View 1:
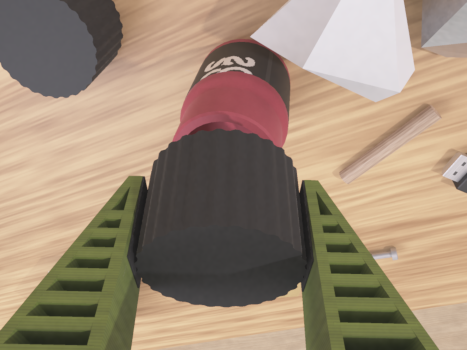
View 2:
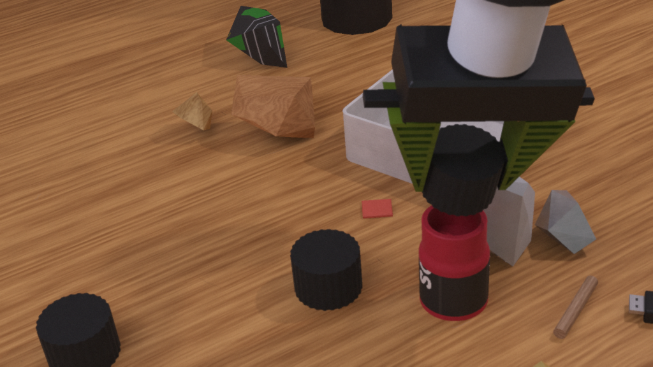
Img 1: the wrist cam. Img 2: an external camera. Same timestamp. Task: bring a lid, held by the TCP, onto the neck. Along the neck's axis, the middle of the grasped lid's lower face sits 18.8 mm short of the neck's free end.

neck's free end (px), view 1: (224, 161)
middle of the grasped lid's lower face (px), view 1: (224, 181)
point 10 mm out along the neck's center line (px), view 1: (220, 178)
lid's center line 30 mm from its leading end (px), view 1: (221, 269)
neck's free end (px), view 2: (454, 218)
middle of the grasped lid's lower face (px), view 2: (456, 187)
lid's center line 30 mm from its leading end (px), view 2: (465, 152)
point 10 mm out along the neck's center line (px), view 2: (454, 205)
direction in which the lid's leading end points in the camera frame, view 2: [-0.06, 0.66, 0.75]
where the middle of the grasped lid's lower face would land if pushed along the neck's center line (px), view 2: (456, 212)
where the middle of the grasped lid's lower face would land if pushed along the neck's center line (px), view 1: (232, 148)

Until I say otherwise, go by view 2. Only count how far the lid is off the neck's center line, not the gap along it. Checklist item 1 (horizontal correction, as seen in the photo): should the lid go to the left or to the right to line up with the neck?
Left

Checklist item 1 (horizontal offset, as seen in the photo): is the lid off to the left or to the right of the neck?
Right

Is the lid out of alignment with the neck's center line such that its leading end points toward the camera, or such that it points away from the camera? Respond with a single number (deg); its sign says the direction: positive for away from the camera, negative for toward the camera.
11

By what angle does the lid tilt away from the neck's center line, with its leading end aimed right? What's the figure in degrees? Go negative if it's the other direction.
-9

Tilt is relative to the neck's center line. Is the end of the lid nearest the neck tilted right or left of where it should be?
left

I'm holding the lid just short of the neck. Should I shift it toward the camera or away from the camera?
I should shift it toward the camera.

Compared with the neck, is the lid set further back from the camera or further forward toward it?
Further back
